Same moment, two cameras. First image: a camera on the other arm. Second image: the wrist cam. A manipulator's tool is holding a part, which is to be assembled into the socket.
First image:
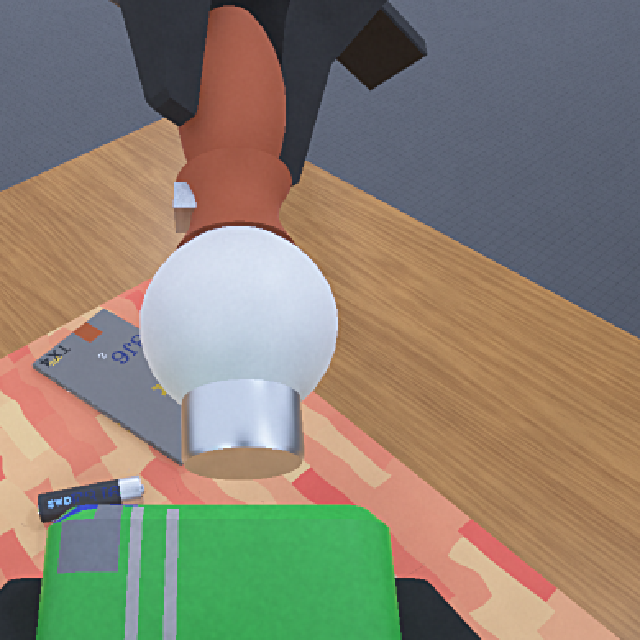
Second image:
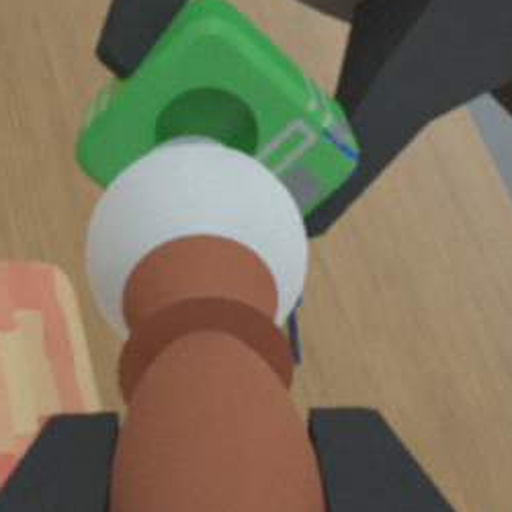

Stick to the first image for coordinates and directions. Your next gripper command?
Move the part 0.8 mm to the right and 4.3 mm nearer to the camera. Then guide it straight in.
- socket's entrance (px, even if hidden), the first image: (251, 533)
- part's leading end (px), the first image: (243, 464)
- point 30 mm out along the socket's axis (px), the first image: (246, 316)
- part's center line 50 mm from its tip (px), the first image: (232, 163)
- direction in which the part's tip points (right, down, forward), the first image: [0.02, 0.90, -0.44]
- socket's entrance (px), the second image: (206, 136)
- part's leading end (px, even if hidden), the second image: (190, 184)
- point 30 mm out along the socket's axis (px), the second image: (211, 227)
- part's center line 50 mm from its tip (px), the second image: (208, 399)
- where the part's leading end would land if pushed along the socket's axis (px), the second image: (190, 156)
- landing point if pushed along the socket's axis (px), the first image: (244, 541)
